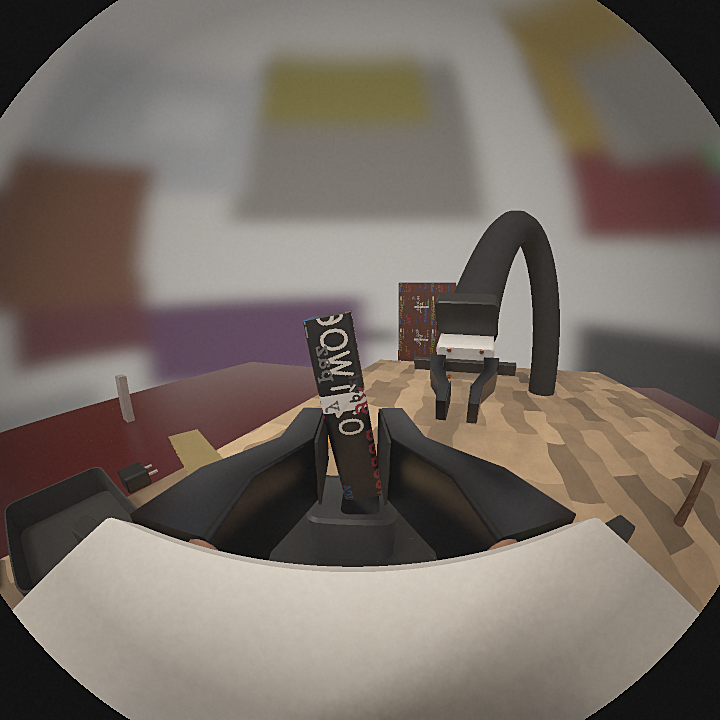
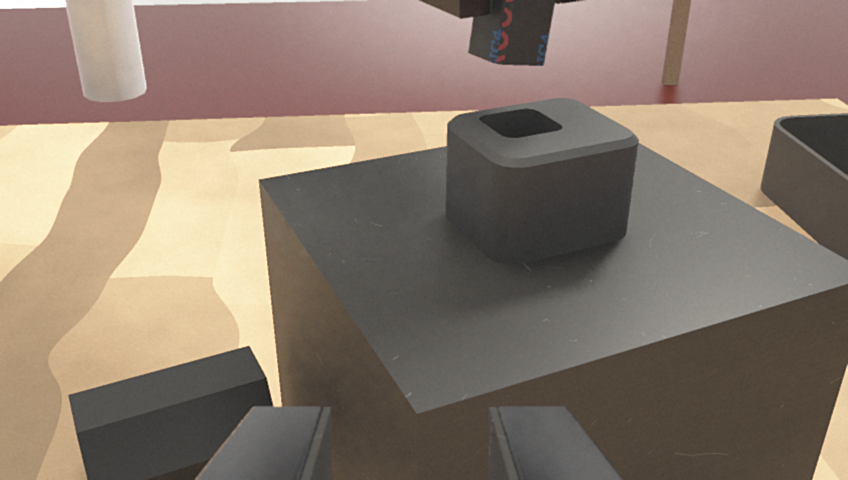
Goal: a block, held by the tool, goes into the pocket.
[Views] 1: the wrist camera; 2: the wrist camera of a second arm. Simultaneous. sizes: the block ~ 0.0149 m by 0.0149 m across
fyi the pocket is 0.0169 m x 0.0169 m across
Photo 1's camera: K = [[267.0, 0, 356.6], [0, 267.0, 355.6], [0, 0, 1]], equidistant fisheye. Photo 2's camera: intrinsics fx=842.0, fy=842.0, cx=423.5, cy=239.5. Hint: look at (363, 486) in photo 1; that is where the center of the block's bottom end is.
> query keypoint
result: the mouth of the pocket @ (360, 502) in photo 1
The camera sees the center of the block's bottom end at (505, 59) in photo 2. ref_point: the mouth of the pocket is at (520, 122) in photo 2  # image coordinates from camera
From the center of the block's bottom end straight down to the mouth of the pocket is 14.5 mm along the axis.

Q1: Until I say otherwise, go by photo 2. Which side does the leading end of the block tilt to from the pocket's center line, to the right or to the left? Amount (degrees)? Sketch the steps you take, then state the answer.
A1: Leading end at (505, 59)
10 mm back along its center line: (512, 17)
If it were straight, that would be at (507, 18)
The difference has a component of 4.6 px to the right
At about 4.18 px/mm, that's 4.6 / 4.18 = 1.1 mm
Its top leans asin(1.1 / 10) = 6° that way, so its leading end points to the left
=> Left, 6 degrees
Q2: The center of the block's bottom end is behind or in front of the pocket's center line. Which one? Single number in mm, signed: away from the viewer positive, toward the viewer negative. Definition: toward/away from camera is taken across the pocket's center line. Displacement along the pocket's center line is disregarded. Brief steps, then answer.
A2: Photo 2: leading end at (505, 59), pocket at (520, 122)
Photo 1: leading end at (363, 486), pocket at (360, 502)
Let g be the gap along the axis, d the offset away from photo 2's camera, and s the offset to the right in photo 2
s ≈ -4.5 mm
In photo 2 it looks 15.3 mm out along the axis: 0.93 g + 0.36 d = 15.3
In photo 1 it looks 6.7 mm out along the axis: 0.76 g - 0.55 d + 0.35 s = 6.7
Solving: g = 14.5 mm, d = 5.0 mm
=> 5.0
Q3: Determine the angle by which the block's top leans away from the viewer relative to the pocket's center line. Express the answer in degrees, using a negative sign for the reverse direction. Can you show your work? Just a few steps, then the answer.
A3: If it were straight, the block would be seen about 73° from end-on
It's seen about 81° from end-on
Its top leans 81 - 73 = 8° away from the viewer, so its leading end points toward the viewer
=> 8
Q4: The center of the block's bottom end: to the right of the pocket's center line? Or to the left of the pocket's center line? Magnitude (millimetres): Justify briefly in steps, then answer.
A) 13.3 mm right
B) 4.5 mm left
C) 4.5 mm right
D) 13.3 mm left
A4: Leading end at (505, 59), pocket at (520, 122)
Gap along the axis ≈ 14.5 mm
Pushed straight in, it lands at (502, 115)
Its miss has a component of 17.9 px to the left
Scale that way ≈ 4.0 px/mm
Offset = 17.9 / 4.0 = 4.5 mm
=> B
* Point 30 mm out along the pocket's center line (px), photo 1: (360, 446)
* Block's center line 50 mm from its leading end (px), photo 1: (338, 369)
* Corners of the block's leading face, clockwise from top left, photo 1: (345, 477), (379, 472), (383, 495), (344, 501)
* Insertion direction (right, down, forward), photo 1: [0.01, 0.99, 0.16]
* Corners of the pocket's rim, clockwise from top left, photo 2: (474, 116), (532, 107), (568, 129), (507, 139)
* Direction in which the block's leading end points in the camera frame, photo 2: [-0.12, 0.92, 0.37]
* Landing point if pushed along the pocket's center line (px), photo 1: (362, 511)
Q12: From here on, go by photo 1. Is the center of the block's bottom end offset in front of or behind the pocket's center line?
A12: In front
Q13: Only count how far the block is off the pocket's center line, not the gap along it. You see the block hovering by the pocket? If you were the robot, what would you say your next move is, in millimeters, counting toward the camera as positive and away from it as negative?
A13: -6.6 mm
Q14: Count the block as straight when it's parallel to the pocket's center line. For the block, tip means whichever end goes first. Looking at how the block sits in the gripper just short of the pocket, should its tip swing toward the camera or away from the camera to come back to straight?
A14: Its tip should swing 3° toward the camera.
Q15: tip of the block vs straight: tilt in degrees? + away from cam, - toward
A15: +3°
